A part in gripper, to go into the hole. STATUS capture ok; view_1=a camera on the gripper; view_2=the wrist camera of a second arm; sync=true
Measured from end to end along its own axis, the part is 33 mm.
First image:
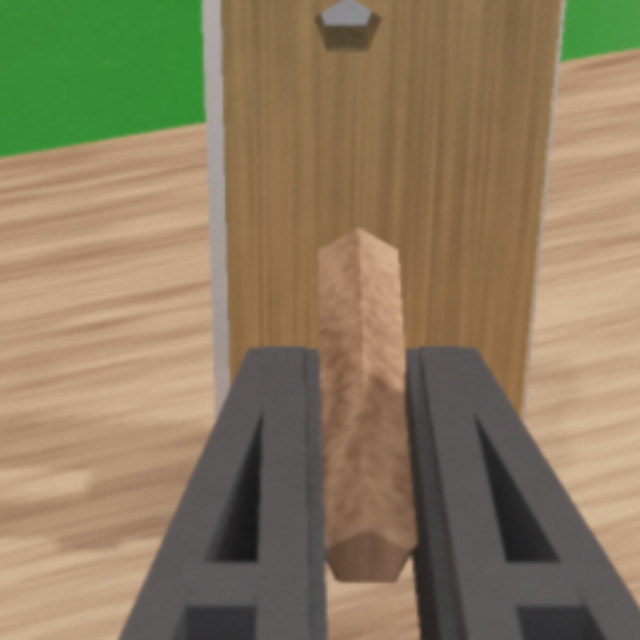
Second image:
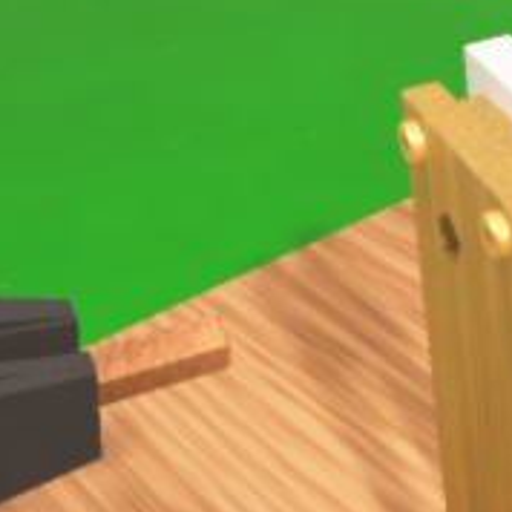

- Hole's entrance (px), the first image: (347, 27)
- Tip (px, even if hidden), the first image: (358, 256)
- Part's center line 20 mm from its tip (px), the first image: (363, 424)
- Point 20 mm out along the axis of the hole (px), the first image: (355, 132)
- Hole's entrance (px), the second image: (449, 238)
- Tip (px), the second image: (224, 337)
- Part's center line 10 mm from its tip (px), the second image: (150, 359)
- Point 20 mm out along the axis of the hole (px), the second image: (312, 278)
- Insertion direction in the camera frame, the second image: [0.91, -0.22, 0.35]
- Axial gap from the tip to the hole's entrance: 33 mm
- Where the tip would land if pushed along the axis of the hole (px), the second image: (452, 269)
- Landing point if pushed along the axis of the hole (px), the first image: (345, 63)
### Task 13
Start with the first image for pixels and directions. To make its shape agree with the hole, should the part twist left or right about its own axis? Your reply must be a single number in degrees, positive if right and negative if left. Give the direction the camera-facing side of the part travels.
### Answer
0
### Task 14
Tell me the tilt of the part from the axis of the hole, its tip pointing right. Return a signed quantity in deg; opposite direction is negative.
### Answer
2
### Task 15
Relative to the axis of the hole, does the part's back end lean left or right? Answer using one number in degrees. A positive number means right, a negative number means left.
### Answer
-2
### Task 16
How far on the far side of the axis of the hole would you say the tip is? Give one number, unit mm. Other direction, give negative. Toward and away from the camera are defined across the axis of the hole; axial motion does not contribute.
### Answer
5
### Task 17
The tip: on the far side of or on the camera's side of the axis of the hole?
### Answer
Far side
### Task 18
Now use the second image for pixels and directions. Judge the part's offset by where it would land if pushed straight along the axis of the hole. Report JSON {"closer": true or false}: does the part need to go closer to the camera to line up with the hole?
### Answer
{"closer": true}
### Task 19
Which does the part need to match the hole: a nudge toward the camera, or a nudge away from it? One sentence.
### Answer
It needs a nudge toward the camera.
